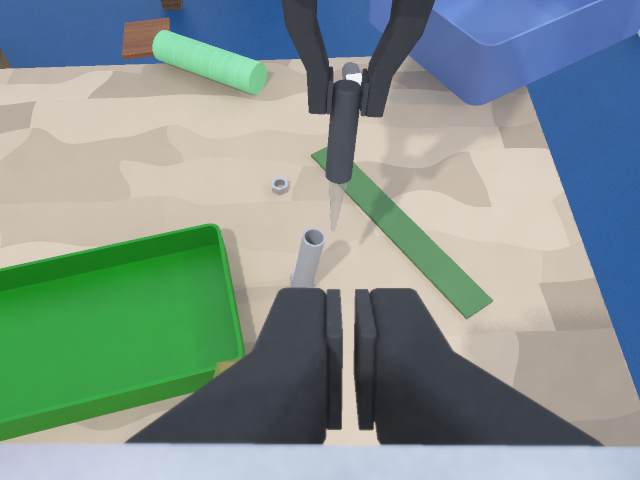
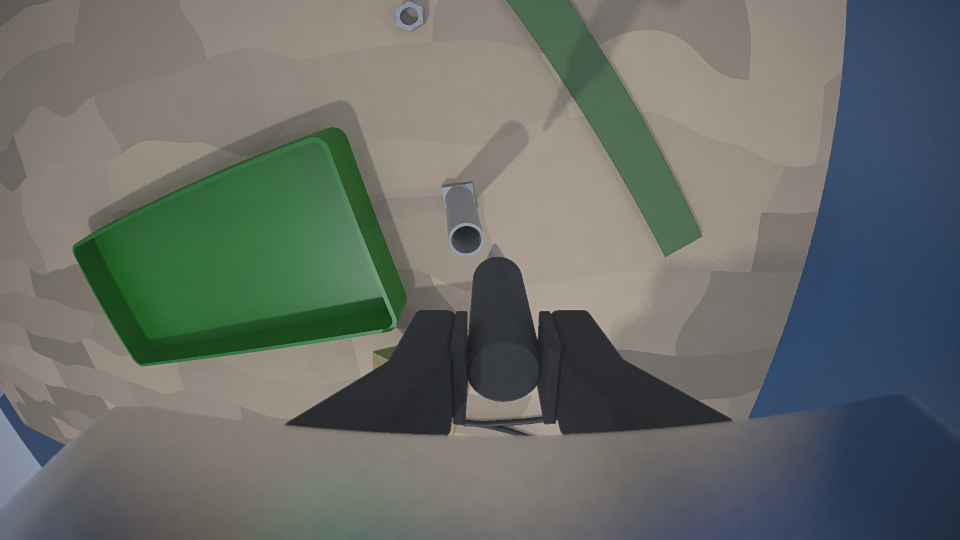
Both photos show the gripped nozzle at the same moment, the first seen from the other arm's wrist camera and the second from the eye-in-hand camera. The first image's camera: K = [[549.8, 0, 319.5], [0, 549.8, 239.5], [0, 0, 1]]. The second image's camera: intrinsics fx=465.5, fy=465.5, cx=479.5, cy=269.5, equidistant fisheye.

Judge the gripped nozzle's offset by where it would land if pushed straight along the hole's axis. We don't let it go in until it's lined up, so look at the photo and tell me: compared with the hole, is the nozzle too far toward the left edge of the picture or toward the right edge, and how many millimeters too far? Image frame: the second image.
Toward the right edge, 10.5 mm
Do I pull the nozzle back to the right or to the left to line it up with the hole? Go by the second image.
left
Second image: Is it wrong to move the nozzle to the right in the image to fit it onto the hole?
Yes
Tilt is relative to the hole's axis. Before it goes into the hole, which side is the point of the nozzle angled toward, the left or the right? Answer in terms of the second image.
It's angled toward the right.
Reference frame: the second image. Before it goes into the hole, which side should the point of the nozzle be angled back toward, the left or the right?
It should be angled back toward the left.
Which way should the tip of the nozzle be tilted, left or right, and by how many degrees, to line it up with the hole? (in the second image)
Left, 4 degrees
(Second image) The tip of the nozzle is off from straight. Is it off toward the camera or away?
away
